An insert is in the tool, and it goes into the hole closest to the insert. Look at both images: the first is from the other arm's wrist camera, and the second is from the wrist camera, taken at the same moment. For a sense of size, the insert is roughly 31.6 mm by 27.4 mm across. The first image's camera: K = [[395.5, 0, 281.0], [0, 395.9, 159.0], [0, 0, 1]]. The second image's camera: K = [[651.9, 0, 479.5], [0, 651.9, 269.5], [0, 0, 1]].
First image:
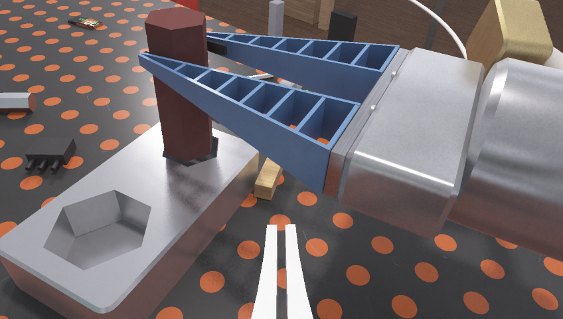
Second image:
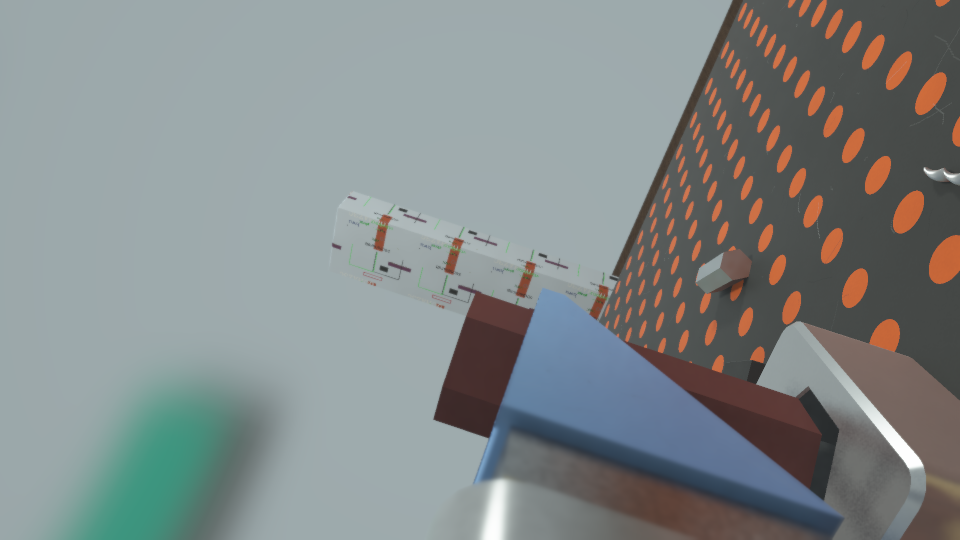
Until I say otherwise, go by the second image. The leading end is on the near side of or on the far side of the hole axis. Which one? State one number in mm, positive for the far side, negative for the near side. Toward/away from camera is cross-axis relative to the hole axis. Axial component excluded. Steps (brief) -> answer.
The second image: leading end at x=782, y=464, hole at x=790, y=465
The first image: leading end at x=189, y=145, hole at x=191, y=146
Let g be the gap along the axis, d the offset away from the second image's camera, and s the offset downward in the second image
s ≈ 0.2 mm
In the second image it looks 1.6 mm out along the axis: 0.9 g + 0.45 d = 1.6
In the first image it looks -1.1 mm across the axis (right is positive): -0.98 d - 0.22 s = -1.1
Solving: g = 1.2 mm, d = 1.1 mm
So: 1.1
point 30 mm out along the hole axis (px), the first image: x=187, y=106
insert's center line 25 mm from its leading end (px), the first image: x=185, y=111
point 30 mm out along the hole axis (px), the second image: x=665, y=424
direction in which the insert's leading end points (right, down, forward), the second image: [0.95, 0.31, -0.03]
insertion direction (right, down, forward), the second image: [0.95, 0.31, -0.03]
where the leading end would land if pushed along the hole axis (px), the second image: x=787, y=465
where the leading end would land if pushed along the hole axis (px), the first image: x=189, y=147
